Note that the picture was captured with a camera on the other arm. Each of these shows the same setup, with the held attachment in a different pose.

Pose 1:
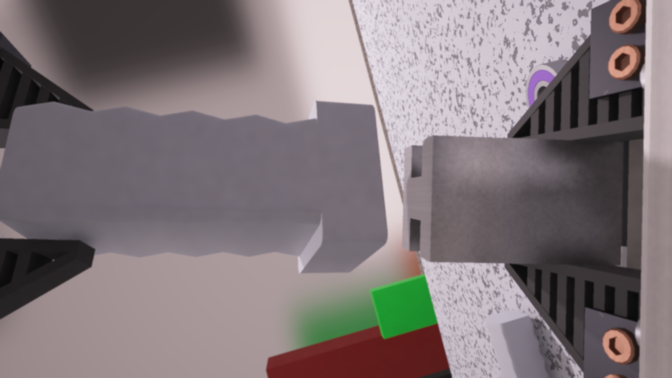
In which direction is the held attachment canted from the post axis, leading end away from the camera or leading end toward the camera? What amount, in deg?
Away, 9 degrees
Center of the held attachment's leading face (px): [360, 194]
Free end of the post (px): [415, 198]

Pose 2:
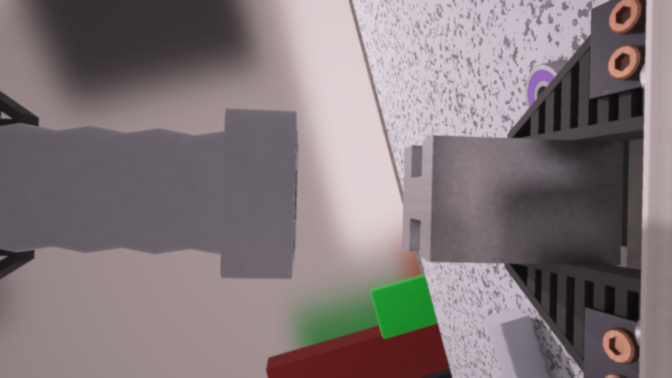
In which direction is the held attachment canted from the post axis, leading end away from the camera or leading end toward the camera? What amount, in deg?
0 degrees
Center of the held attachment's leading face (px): [295, 194]
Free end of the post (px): [415, 198]

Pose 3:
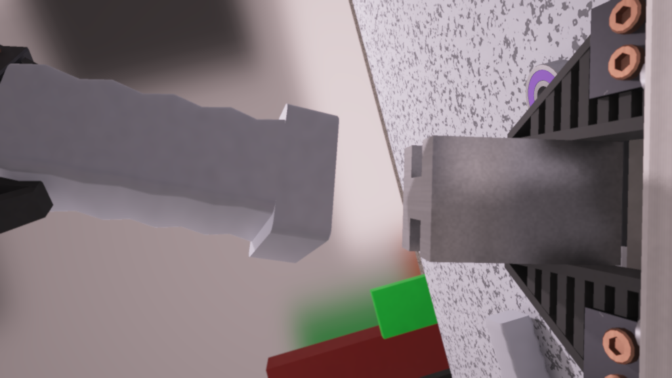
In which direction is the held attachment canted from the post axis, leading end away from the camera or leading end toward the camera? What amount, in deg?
Away, 13 degrees
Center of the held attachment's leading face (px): [315, 194]
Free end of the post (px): [415, 198]

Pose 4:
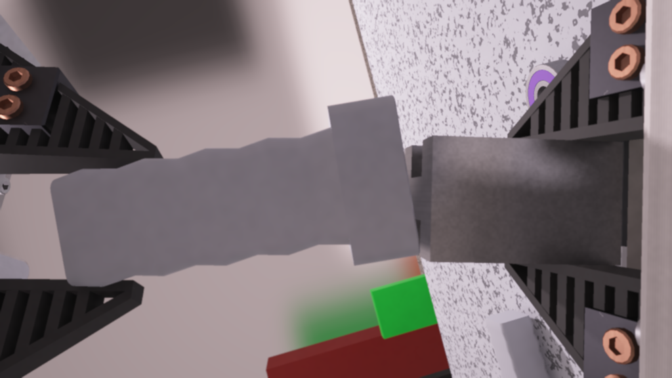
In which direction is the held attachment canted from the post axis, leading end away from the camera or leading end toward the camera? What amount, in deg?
Toward, 4 degrees
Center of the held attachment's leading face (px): [396, 176]
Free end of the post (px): [415, 198]

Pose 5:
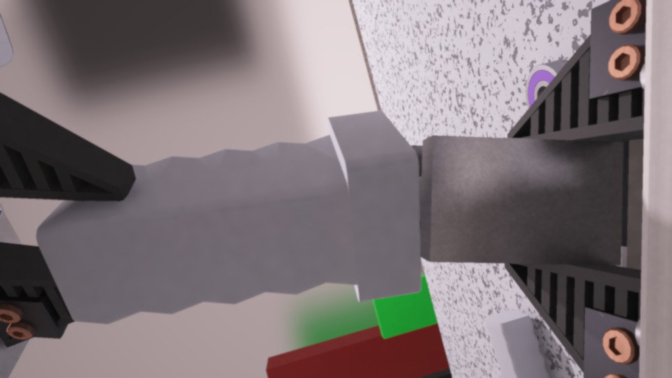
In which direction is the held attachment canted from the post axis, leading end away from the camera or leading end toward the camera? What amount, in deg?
0 degrees
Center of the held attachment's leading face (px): [399, 195]
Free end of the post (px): [415, 198]

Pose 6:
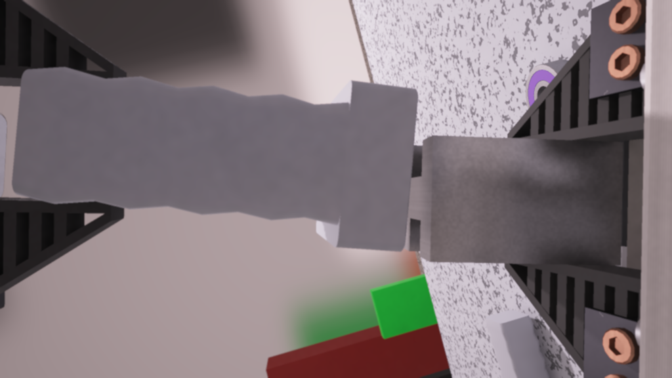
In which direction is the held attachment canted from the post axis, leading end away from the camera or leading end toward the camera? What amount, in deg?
Away, 6 degrees
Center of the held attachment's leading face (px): [388, 172]
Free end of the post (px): [415, 198]

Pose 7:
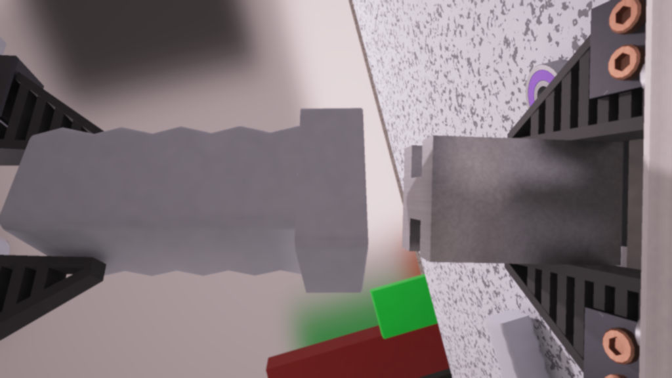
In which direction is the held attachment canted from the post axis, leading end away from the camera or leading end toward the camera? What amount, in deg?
Toward, 5 degrees
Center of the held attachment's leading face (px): [362, 205]
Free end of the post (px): [415, 198]

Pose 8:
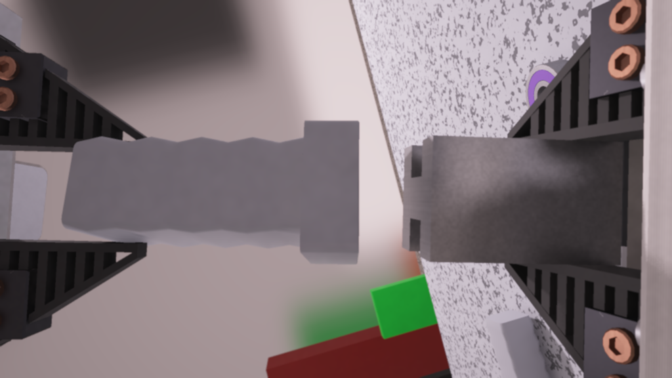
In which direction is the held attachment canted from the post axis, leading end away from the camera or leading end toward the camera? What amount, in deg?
Toward, 6 degrees
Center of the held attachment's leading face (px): [358, 198]
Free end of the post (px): [415, 198]
